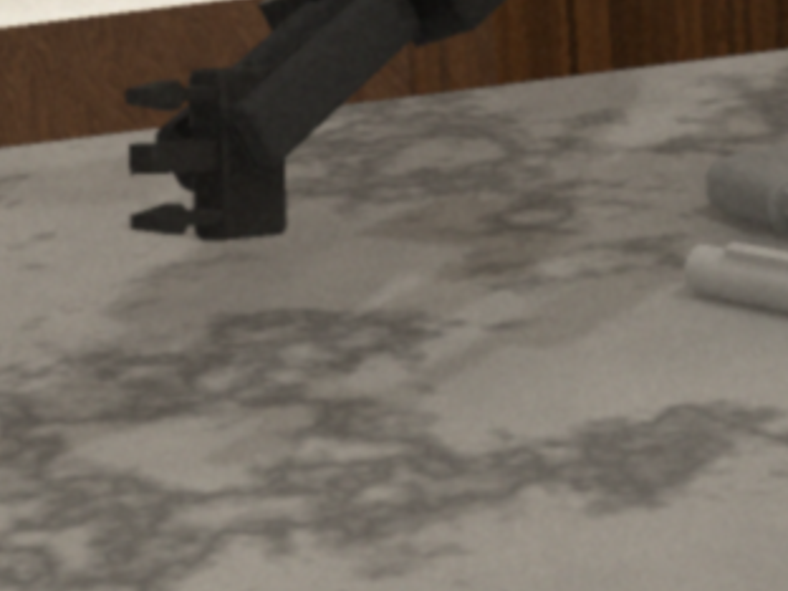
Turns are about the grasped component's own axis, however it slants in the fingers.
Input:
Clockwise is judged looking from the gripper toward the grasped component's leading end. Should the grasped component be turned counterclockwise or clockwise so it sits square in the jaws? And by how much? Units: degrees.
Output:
clockwise, 11 deg
